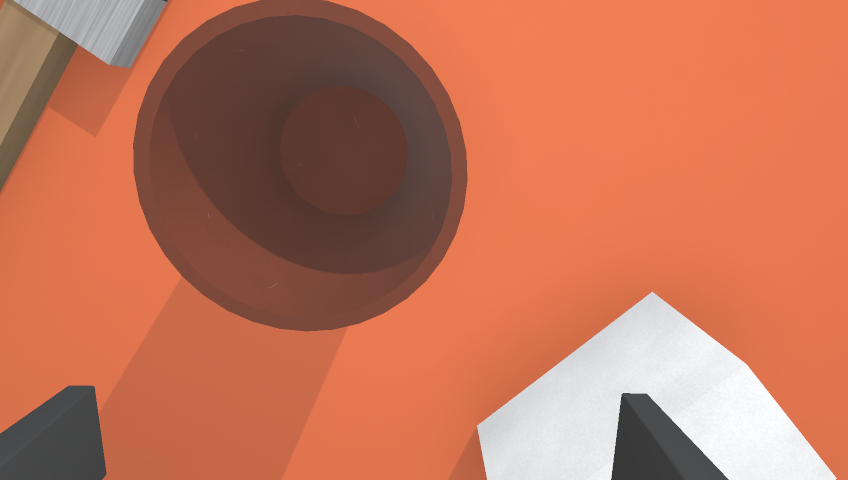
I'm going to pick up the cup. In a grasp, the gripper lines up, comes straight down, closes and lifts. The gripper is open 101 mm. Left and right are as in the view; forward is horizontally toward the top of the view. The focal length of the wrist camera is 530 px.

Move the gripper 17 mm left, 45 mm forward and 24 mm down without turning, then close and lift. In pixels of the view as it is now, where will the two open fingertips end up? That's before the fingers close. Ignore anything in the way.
(55, 183) and (516, 192)

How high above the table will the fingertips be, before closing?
77 mm

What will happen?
The fingers miss it, and close on air.

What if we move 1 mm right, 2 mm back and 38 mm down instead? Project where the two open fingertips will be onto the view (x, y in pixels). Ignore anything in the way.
(187, 354) and (566, 360)

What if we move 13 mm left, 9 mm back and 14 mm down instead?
(86, 430) and (533, 436)

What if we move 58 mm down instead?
(212, 318) and (547, 324)
